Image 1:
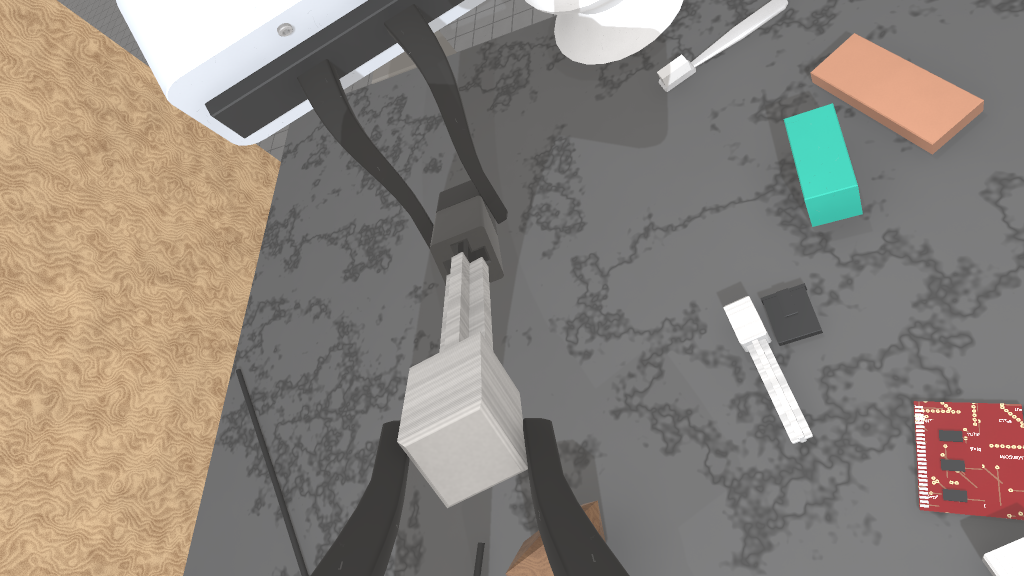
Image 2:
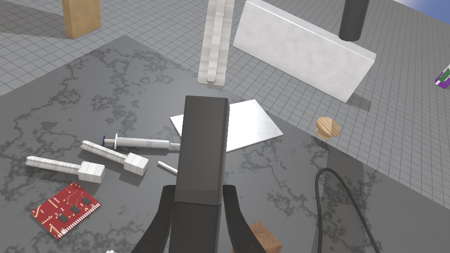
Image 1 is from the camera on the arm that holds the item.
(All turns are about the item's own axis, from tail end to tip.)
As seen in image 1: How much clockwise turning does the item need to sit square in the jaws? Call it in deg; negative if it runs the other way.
30
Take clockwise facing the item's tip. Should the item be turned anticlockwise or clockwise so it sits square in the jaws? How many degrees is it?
30 deg anticlockwise
